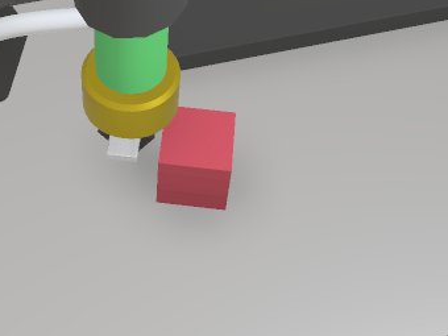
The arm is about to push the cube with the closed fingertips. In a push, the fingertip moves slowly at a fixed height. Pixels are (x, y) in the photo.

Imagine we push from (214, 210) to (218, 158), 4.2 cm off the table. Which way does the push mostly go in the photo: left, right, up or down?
up

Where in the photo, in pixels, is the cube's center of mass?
(195, 157)

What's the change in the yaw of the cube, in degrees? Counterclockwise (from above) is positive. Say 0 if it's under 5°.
20
